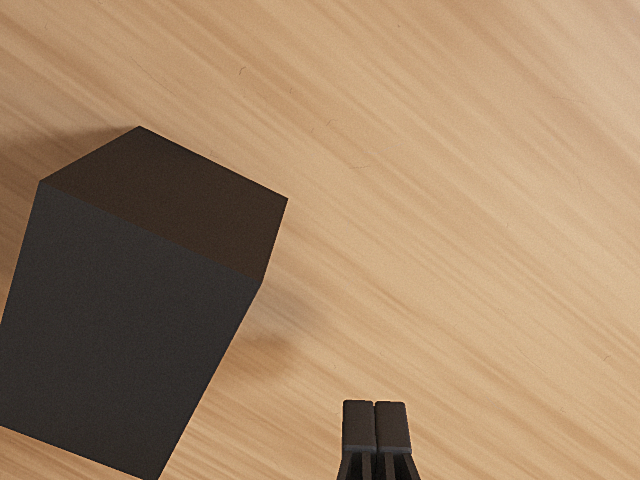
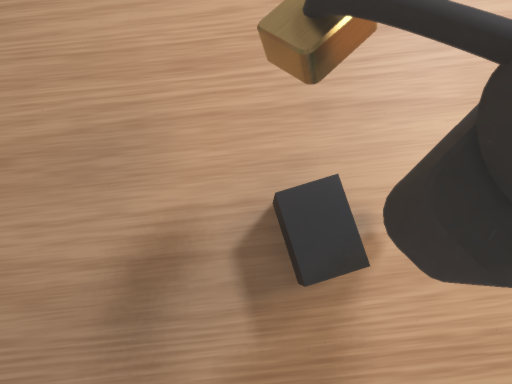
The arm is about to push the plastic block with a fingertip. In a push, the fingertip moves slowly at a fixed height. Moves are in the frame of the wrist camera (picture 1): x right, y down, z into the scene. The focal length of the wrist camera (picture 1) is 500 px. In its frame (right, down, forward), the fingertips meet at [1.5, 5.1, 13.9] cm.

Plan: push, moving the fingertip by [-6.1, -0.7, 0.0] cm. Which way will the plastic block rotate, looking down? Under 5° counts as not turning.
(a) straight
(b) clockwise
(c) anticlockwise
b

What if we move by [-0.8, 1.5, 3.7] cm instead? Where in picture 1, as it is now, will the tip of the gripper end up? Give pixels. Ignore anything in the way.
[339, 428]

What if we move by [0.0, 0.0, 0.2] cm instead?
[371, 421]

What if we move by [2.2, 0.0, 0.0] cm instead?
[451, 423]

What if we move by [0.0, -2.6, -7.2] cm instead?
[429, 427]

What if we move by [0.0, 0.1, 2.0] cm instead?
[365, 403]
